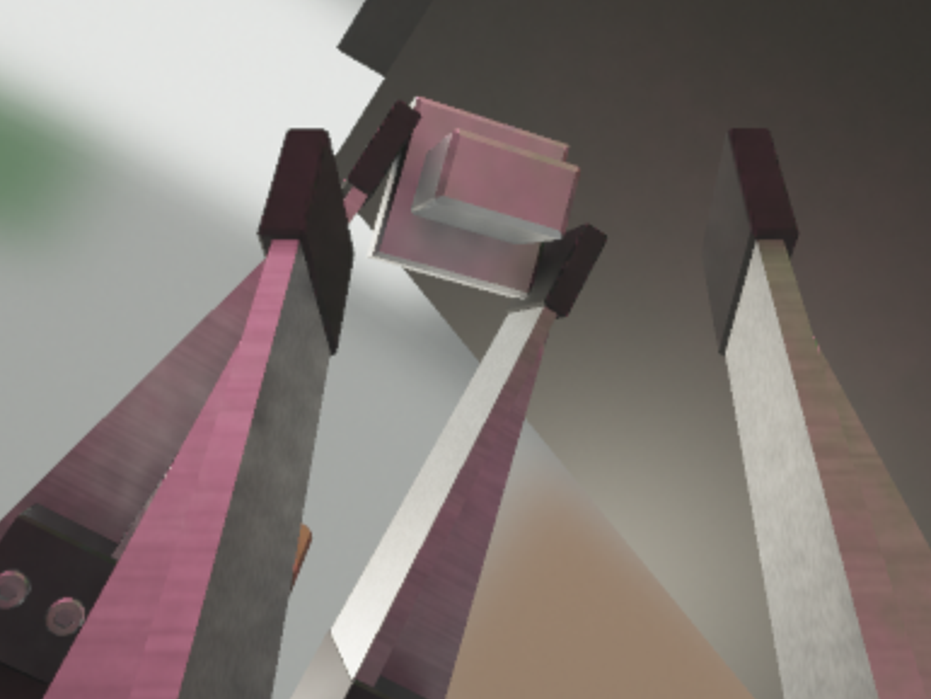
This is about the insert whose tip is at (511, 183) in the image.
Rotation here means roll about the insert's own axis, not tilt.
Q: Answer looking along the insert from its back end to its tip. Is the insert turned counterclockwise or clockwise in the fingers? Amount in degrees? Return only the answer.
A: 16.0° clockwise

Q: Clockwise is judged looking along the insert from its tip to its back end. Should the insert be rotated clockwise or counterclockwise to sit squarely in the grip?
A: clockwise

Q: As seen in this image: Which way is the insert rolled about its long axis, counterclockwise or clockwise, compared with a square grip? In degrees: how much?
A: 16.0° counterclockwise

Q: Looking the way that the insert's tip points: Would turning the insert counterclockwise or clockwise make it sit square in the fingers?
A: counterclockwise
